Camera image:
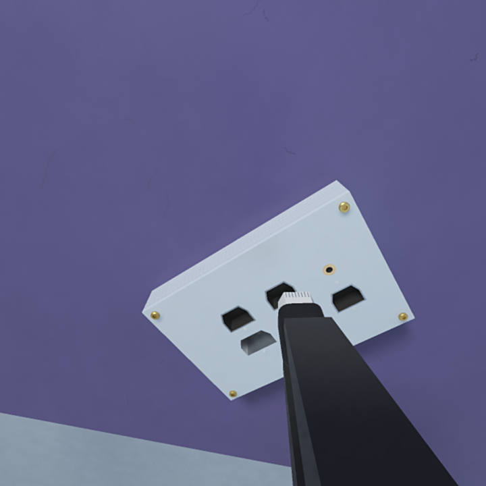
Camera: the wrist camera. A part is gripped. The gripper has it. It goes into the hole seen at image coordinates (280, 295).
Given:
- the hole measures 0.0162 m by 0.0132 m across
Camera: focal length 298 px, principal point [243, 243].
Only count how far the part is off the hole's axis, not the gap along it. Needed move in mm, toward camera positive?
-14.1 mm
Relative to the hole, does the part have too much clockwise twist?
Yes.
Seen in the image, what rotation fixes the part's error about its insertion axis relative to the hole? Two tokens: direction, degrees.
anticlockwise 31
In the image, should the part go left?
Yes
